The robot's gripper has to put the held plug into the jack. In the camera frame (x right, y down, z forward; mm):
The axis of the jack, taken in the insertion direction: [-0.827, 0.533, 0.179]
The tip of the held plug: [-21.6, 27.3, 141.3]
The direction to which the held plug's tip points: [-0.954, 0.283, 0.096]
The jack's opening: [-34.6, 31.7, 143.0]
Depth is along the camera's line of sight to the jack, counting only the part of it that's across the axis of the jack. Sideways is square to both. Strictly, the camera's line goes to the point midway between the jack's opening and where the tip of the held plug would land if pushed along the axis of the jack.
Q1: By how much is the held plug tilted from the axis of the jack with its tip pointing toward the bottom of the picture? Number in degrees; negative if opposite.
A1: -16
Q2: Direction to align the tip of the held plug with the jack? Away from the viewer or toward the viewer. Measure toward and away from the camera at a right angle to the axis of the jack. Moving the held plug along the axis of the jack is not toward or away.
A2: Toward
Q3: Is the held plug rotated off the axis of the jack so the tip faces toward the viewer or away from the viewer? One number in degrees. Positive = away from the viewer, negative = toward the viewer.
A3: -6
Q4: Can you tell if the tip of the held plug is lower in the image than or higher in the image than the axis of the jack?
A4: Lower
